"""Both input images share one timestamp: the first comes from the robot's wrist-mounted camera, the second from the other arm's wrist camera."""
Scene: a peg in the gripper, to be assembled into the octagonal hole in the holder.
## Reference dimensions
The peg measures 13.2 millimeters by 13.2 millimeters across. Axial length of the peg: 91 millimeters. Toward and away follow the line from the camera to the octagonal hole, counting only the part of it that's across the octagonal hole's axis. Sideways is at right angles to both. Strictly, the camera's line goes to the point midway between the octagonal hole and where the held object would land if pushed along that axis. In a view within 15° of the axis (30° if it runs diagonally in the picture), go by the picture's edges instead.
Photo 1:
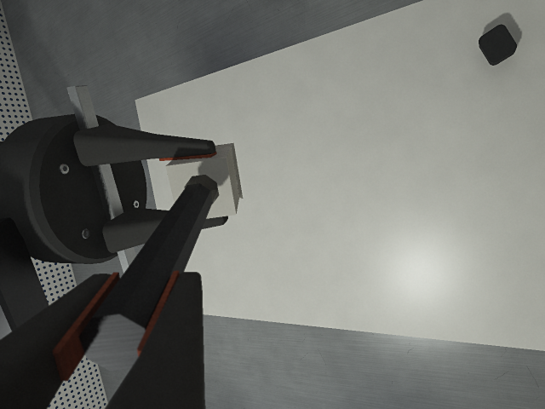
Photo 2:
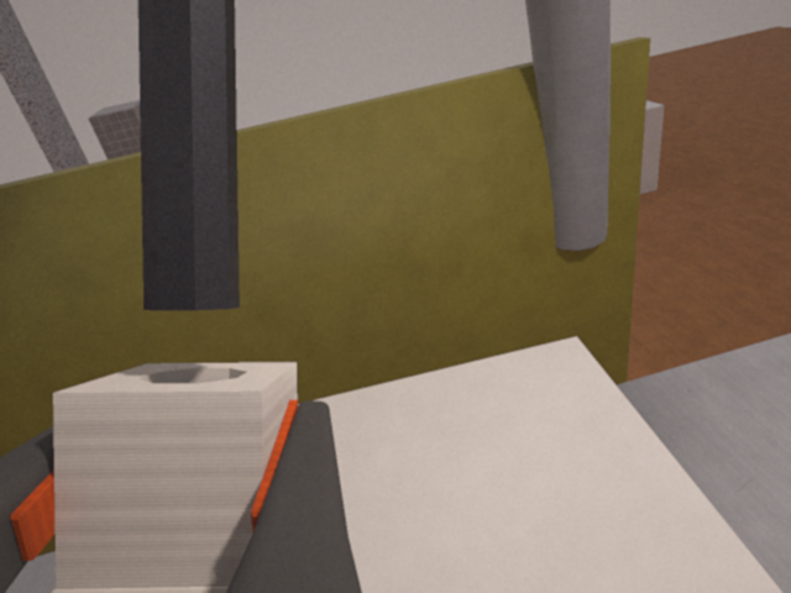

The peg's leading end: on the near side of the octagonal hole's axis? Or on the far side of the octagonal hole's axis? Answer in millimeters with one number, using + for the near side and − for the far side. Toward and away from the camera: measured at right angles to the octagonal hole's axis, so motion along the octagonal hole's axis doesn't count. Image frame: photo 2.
0.5
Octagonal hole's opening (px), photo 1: (201, 191)
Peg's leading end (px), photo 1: (196, 198)
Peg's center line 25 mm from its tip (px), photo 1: (184, 219)
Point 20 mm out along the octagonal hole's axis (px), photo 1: (194, 205)
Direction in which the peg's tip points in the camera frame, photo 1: [-0.02, -0.33, 0.94]
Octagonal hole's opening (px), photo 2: (195, 375)
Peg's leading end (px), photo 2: (193, 308)
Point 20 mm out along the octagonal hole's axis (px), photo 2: (194, 250)
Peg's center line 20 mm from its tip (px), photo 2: (191, 182)
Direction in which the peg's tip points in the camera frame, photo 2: [0.01, 1.00, 0.02]
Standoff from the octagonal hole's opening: 10.7 mm
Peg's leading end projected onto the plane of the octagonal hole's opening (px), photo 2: (194, 375)
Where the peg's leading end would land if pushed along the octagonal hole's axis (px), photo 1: (200, 191)

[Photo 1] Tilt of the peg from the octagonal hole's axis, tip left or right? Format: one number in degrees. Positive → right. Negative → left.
0
